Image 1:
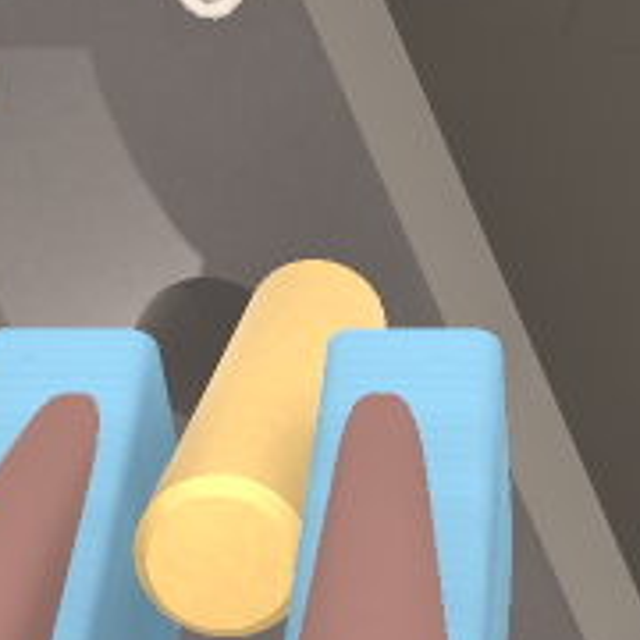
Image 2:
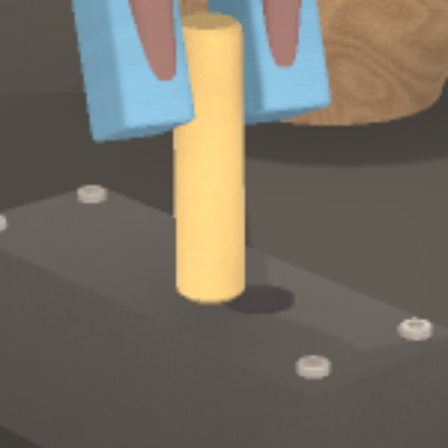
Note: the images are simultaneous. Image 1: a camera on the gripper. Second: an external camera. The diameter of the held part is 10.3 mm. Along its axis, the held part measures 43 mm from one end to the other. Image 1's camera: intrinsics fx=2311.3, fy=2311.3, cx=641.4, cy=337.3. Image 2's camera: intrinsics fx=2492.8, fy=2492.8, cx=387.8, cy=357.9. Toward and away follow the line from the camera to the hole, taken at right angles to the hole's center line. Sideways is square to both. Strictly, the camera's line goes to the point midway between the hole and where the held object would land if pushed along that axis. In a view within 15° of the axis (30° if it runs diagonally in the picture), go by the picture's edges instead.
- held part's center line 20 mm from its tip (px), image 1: [278, 419]
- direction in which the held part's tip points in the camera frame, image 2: [-0.01, 0.91, 0.40]
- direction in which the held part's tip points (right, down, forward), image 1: [0.00, -0.33, 0.94]
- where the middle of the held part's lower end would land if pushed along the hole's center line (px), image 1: [324, 305]
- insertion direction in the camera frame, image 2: [-0.01, 0.91, 0.40]
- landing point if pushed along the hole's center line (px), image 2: [211, 315]
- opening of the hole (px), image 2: [258, 299]
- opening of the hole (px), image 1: [210, 350]
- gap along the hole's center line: 3.9 mm
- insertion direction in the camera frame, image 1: [0.00, -0.33, 0.94]
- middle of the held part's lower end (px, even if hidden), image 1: [318, 321]
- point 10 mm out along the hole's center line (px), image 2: [258, 239]
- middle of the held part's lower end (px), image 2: [211, 292]
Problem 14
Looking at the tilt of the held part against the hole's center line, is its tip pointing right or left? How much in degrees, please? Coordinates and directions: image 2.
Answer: 0°
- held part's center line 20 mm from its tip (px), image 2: [209, 168]
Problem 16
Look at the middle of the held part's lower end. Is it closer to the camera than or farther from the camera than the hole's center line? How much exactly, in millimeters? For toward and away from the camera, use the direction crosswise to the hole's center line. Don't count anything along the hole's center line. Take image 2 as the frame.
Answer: 6.5 mm closer
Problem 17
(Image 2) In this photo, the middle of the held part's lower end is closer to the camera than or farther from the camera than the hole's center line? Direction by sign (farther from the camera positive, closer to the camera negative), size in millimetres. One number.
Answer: -6.5
